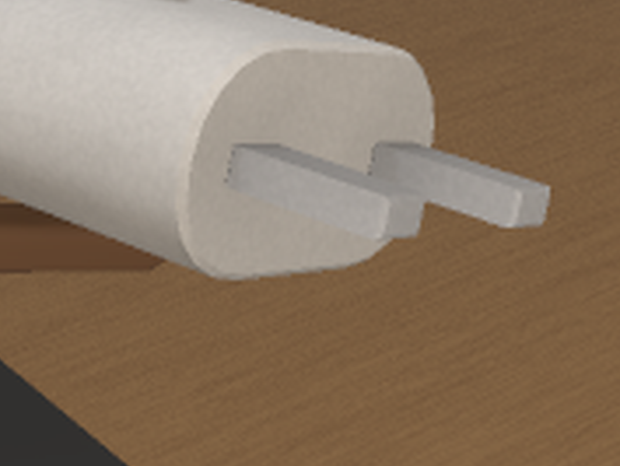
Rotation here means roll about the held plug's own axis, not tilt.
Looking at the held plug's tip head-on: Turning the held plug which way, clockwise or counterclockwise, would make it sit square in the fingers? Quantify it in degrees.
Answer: 18 degrees counterclockwise
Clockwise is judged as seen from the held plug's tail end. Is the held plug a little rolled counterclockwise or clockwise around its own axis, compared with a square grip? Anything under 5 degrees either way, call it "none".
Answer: counterclockwise
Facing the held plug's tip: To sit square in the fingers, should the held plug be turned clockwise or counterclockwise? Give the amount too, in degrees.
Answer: 18 degrees counterclockwise
